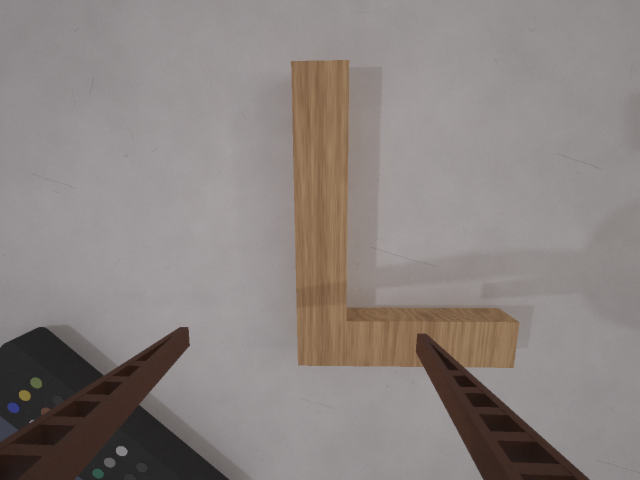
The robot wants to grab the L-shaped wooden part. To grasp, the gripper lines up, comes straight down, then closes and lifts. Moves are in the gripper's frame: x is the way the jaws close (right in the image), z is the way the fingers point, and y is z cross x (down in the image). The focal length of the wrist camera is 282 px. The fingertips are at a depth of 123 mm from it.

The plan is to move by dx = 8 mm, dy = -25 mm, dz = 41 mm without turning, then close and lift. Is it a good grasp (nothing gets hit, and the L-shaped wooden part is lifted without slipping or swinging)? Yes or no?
Yes

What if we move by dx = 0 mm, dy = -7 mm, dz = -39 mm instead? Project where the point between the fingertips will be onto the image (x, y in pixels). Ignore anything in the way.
[289, 385]

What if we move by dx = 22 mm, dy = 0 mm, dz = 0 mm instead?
[351, 340]

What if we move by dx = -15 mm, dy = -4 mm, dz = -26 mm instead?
[252, 366]

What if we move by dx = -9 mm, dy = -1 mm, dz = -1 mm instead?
[281, 339]

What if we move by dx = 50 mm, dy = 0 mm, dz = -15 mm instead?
[430, 363]

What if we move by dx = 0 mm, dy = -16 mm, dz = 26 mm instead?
[306, 285]

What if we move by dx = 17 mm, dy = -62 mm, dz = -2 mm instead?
[345, 195]

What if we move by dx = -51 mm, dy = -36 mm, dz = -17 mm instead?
[153, 267]
